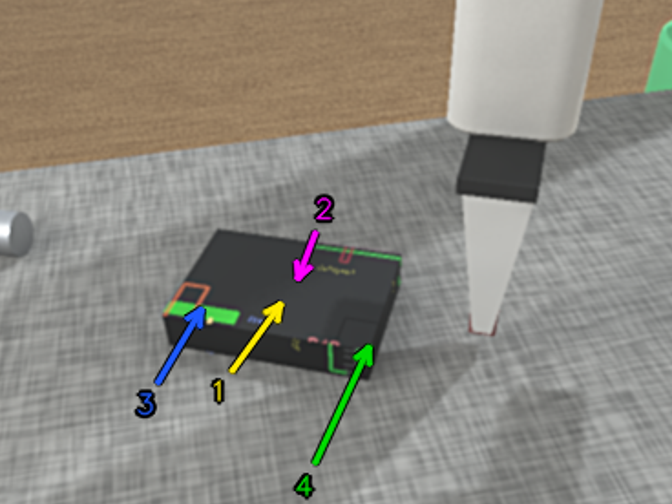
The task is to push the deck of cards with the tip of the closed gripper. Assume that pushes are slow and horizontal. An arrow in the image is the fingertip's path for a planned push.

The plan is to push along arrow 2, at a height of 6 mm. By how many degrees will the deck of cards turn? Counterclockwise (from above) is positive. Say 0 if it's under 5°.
0
